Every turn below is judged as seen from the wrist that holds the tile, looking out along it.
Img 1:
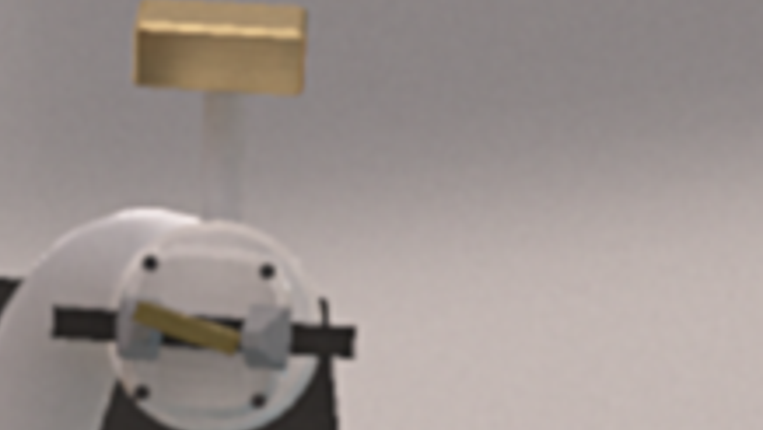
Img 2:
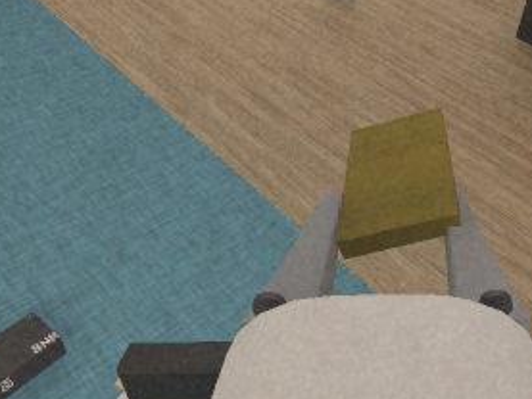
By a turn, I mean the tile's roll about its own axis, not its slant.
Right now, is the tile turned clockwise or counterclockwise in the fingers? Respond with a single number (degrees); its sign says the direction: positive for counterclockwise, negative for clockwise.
+15
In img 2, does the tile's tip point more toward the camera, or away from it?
Away
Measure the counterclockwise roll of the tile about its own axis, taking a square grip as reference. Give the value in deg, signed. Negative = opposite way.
+15
